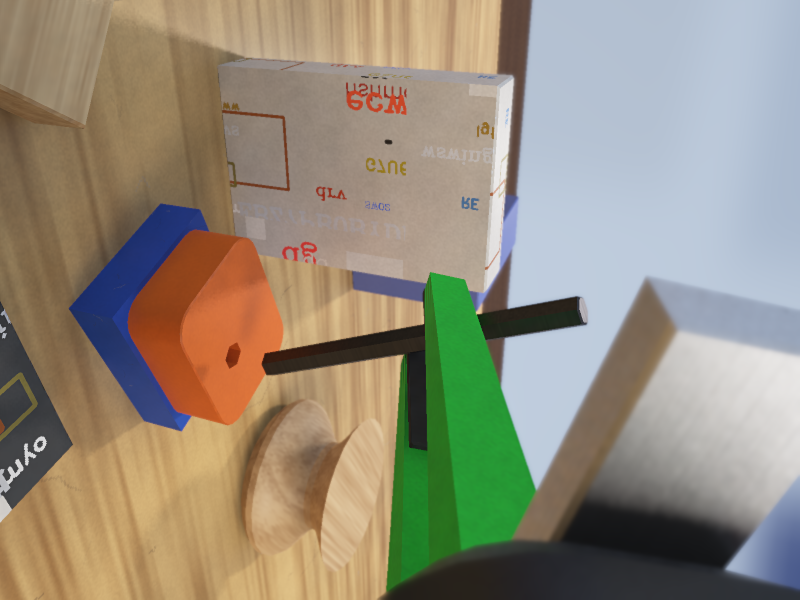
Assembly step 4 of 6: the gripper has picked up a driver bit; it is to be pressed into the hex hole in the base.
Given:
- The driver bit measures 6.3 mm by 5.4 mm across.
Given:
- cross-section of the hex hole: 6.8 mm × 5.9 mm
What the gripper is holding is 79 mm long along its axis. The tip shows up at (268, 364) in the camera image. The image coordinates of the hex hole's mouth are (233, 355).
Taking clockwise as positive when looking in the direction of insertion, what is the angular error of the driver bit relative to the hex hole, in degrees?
20°
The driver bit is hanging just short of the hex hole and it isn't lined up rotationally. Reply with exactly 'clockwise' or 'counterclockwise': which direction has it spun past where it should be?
clockwise
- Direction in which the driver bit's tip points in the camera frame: [-0.84, 0.18, 0.51]
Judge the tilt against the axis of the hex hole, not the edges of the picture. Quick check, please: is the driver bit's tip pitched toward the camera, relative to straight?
No
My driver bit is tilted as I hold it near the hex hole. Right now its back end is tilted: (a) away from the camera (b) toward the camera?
b
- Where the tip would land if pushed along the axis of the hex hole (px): (238, 357)
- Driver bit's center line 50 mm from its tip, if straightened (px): (465, 409)
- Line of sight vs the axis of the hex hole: 60 degrees
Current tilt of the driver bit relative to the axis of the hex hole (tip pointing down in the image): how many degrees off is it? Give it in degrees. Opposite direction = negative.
17
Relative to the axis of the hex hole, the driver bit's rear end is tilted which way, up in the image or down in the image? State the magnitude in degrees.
Up, 17 degrees
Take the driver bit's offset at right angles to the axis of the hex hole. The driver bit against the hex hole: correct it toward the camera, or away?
toward the camera
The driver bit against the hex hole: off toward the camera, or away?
away
